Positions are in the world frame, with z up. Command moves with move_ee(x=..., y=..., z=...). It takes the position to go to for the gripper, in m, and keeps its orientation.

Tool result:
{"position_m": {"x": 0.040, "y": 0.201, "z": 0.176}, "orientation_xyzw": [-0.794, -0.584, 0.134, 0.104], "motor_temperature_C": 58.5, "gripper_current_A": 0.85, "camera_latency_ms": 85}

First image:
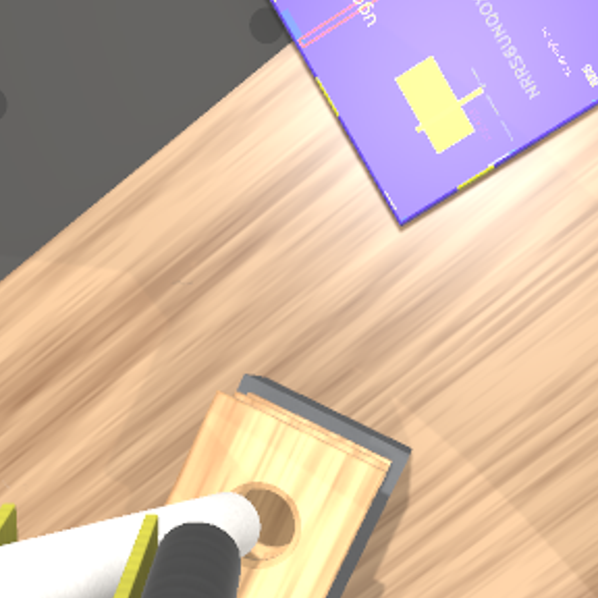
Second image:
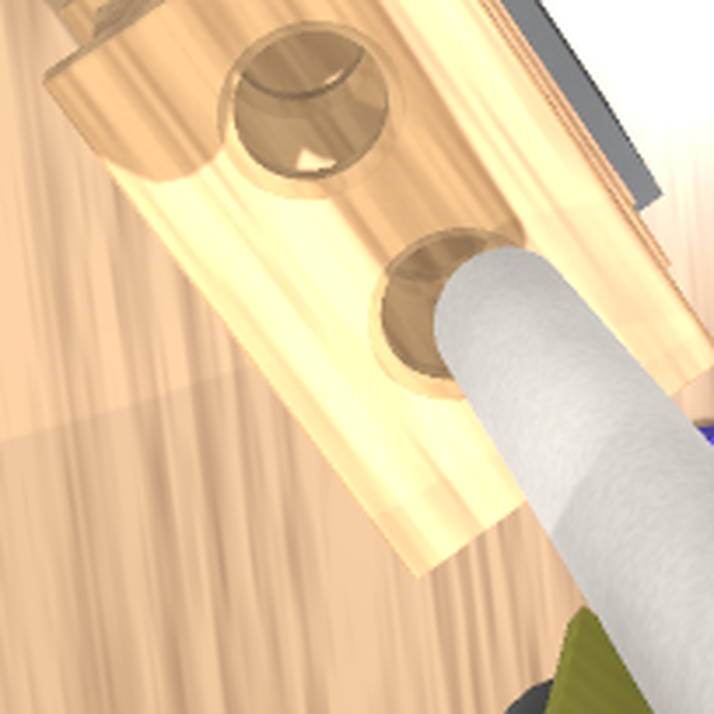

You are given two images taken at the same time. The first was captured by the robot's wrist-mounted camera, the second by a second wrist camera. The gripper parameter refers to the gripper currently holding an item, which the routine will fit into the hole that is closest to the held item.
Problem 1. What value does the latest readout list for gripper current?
0.85 A

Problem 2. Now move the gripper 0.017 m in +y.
move_ee(x=0.040, y=0.218, z=0.176)
